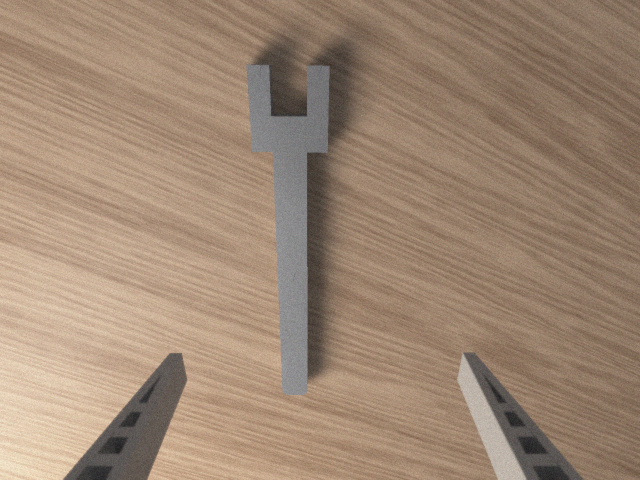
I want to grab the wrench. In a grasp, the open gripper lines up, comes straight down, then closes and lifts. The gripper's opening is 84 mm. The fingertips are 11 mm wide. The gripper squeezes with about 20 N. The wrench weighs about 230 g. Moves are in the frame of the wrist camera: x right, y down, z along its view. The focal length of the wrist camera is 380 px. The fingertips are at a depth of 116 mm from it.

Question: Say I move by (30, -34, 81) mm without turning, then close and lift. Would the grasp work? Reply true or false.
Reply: false

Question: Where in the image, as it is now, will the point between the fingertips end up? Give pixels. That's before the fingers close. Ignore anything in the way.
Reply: (379, 249)
